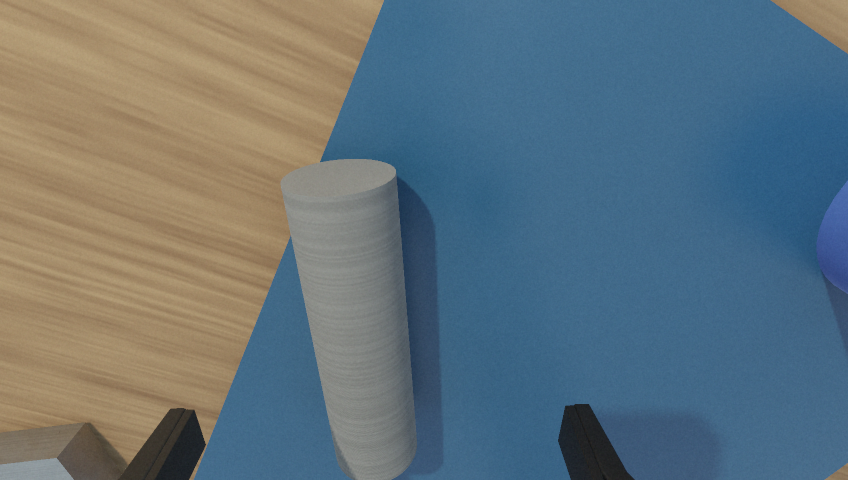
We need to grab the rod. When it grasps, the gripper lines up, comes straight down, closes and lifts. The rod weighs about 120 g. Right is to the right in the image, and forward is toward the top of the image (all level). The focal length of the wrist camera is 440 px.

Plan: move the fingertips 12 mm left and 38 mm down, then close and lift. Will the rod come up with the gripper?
No

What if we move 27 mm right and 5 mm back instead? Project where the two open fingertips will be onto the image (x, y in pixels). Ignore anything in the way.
(301, 438) and (652, 434)

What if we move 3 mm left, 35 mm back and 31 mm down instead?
(250, 422) and (516, 419)

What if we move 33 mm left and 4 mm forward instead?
(74, 417) and (442, 413)

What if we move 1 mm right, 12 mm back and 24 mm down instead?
(244, 392) and (538, 389)

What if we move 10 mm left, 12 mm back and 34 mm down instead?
(221, 370) and (499, 368)

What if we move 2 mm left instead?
(194, 426) and (554, 422)

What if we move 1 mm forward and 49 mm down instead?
(256, 315) and (523, 313)

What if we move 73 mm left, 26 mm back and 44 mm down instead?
(77, 381) and (333, 379)
